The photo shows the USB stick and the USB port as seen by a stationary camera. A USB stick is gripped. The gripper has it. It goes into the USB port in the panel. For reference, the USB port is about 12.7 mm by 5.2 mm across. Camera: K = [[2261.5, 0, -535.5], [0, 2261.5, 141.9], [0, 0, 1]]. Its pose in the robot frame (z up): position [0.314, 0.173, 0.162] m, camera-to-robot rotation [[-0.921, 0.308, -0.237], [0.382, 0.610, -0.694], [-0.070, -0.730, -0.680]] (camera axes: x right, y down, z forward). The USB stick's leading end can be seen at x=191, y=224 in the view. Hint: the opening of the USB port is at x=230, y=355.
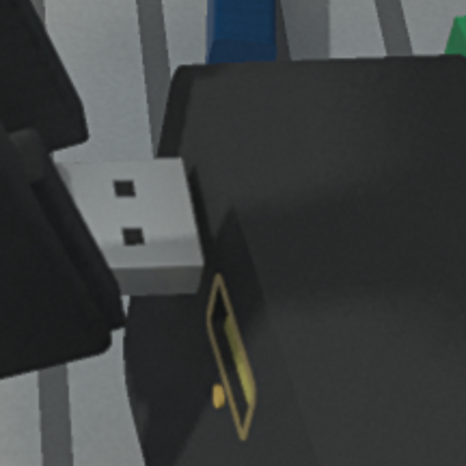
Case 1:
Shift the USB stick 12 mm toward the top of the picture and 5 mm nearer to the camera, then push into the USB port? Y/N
No. That move goes the wrong way. Swing the USB stick's tail end 3° nearer to the camera, pivoting on its tip. Twist it 9° anticlockwise, as seen from its tail end. Shift the USB stick 12 mm toward the bottom of the picture and 5 mm nearer to the camera. Then slide it straight in.
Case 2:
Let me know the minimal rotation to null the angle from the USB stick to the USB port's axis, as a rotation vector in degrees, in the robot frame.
[-1, -2, 2]
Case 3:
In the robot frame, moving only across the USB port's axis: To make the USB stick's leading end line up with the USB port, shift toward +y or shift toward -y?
+y
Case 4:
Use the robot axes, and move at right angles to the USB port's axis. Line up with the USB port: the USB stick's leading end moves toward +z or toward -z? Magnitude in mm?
4 mm -z
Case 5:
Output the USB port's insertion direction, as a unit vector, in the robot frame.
[-0.92, 0.40, 0.00]
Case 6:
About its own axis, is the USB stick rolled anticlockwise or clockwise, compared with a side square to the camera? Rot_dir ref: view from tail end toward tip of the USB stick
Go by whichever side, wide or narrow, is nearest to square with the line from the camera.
anticlockwise
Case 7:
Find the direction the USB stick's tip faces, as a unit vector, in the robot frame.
[-0.90, 0.43, 0.03]
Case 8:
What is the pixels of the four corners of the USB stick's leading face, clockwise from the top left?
x=183, y=156, x=206, y=265, x=198, y=294, x=176, y=186
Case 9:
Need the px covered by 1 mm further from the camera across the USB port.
3.2
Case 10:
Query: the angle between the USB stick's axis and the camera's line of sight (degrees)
78
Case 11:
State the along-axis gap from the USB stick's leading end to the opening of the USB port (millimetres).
1
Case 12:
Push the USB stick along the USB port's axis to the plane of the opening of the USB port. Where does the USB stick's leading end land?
x=206, y=224
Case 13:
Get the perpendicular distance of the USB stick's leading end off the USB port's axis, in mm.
13
